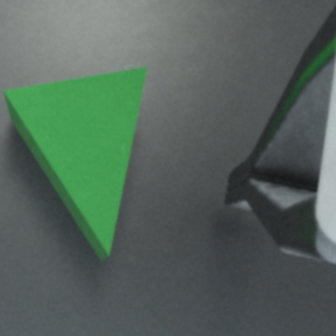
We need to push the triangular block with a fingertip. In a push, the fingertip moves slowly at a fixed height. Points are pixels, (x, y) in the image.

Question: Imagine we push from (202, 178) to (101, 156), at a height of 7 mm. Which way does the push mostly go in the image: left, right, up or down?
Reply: left

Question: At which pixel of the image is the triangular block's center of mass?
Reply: (84, 147)

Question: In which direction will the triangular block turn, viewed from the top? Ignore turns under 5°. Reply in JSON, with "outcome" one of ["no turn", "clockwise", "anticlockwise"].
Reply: {"outcome": "no turn"}
